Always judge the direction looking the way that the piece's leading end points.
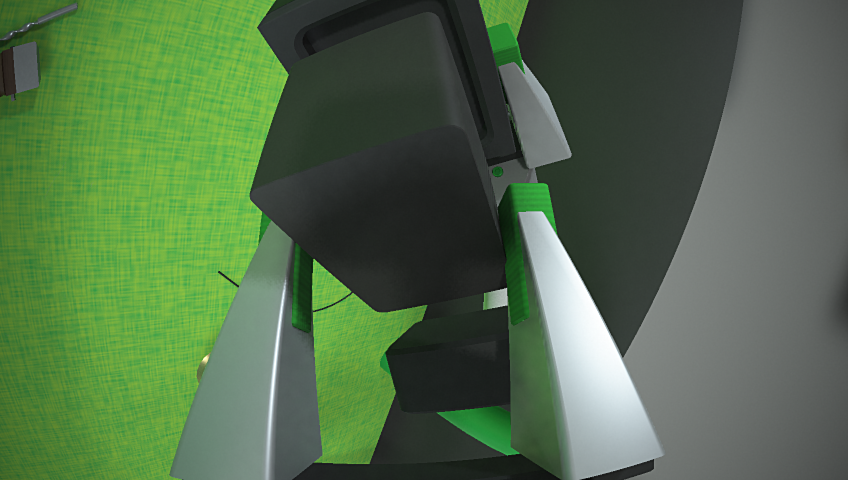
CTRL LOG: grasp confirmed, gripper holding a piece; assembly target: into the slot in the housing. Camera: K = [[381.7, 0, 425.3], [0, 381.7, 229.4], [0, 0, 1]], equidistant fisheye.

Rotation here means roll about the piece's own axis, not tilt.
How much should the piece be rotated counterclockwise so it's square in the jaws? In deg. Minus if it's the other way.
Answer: -19.7
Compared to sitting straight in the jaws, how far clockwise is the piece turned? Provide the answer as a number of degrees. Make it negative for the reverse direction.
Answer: -19.7
